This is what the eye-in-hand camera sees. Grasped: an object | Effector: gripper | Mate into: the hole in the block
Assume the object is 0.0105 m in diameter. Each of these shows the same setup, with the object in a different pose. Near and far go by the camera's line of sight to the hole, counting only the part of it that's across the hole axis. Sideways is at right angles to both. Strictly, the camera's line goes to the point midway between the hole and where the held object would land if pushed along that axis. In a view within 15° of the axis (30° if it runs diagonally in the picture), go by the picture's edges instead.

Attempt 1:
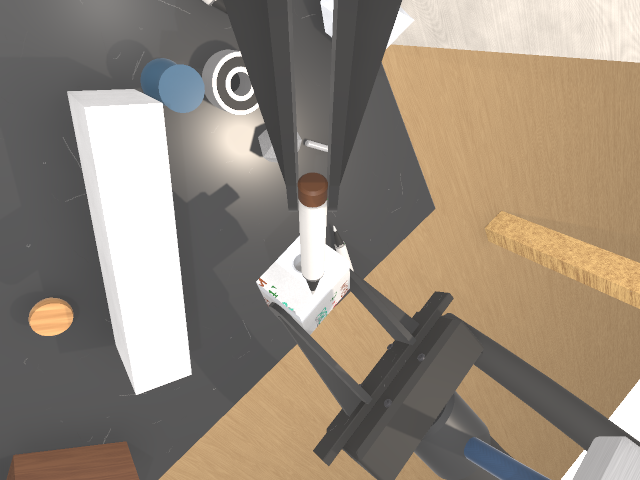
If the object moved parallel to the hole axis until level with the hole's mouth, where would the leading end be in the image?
[314, 299]
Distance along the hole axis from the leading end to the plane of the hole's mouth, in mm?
9 mm

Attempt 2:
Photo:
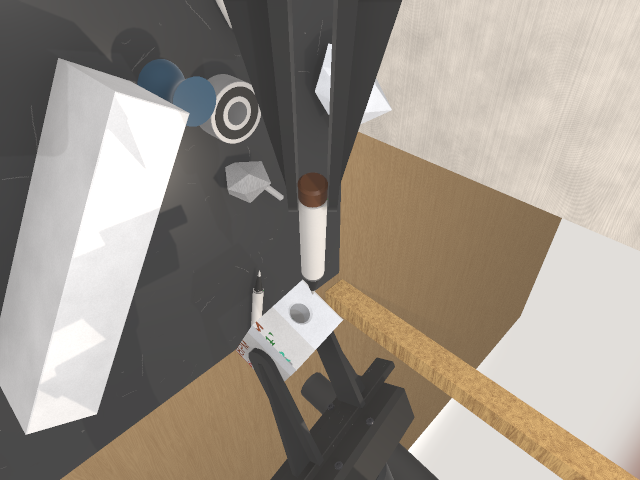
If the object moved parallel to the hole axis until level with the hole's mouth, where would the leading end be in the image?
[299, 309]
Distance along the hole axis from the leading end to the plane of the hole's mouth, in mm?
20 mm
